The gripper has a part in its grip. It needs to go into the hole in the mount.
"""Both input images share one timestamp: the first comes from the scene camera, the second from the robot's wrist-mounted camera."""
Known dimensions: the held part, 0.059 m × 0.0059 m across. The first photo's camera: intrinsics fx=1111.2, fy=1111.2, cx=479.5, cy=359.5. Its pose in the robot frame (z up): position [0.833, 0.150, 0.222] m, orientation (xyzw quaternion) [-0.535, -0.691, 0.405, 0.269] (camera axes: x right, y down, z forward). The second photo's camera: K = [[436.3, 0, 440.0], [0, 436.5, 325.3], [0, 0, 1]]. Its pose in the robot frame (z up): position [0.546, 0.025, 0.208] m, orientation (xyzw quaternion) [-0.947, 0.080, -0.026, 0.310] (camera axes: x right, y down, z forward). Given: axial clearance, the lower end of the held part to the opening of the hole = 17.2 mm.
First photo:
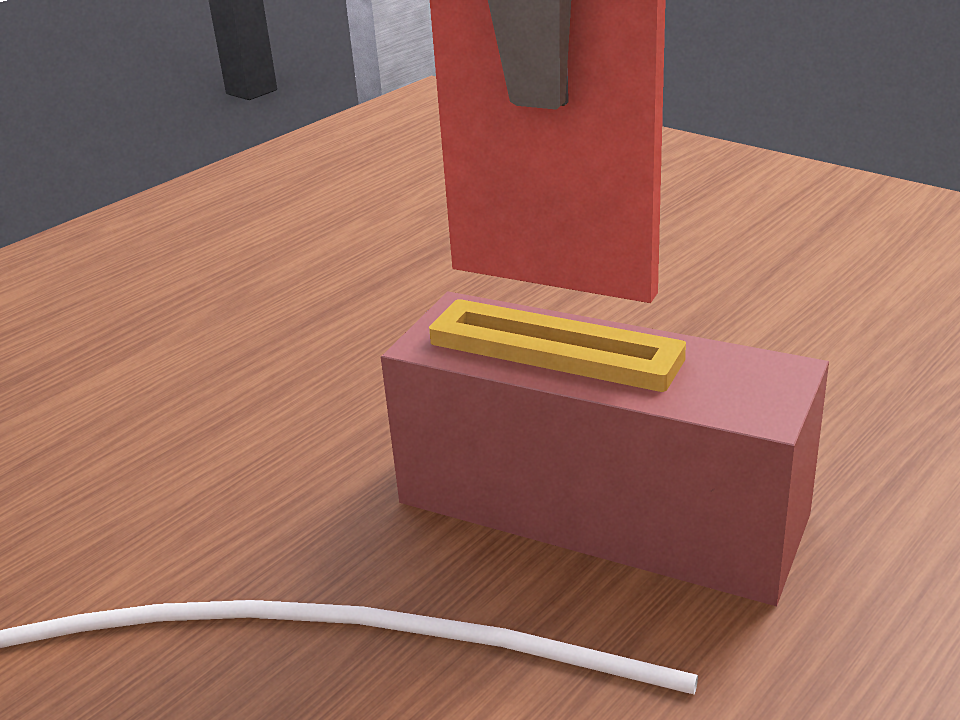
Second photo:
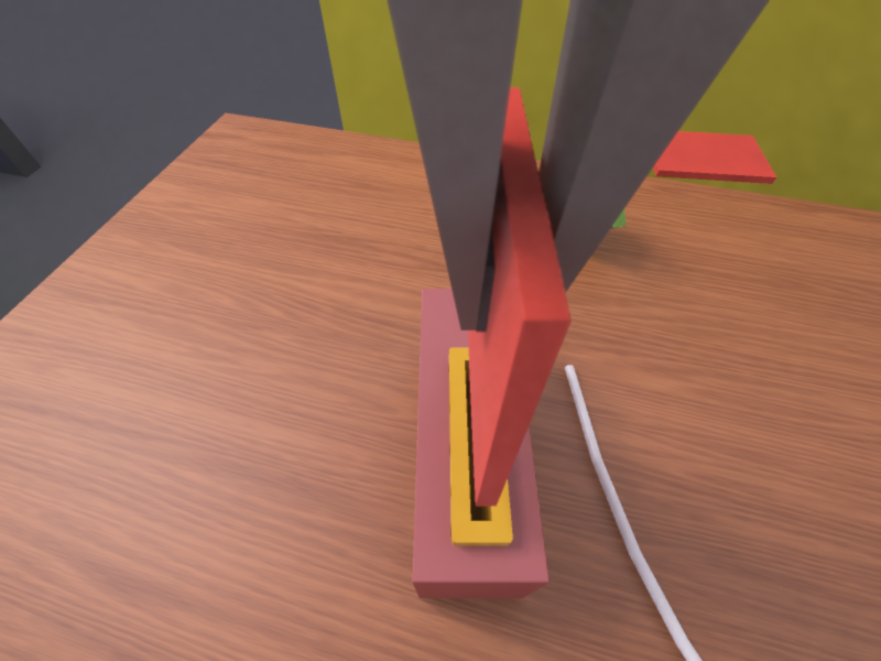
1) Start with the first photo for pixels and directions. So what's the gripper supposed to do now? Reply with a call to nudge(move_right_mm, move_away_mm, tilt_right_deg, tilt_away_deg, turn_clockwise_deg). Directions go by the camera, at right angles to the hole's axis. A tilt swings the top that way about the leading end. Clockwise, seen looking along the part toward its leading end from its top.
nudge(0.2, -0.1, 0, 0, 0)
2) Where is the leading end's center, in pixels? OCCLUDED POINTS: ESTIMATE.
[551, 281]
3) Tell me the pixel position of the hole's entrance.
[554, 334]
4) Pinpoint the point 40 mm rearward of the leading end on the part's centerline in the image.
[547, 143]
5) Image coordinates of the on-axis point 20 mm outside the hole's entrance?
[552, 272]
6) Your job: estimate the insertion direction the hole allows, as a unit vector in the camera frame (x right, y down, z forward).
[0.06, 0.85, 0.53]
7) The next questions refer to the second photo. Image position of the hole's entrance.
[476, 431]
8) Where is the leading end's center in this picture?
[480, 411]
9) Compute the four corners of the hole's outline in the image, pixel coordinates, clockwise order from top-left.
[464, 360], [481, 360], [492, 521], [470, 521]
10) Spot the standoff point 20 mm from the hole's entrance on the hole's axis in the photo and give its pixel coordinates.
[480, 406]
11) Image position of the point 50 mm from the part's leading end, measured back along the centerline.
[496, 318]
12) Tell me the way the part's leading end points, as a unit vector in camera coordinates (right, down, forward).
[0.00, 0.59, 0.81]
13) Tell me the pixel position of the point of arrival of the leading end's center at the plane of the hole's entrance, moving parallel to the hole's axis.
[476, 432]
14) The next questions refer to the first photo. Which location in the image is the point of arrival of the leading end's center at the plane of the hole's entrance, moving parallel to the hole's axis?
[553, 334]
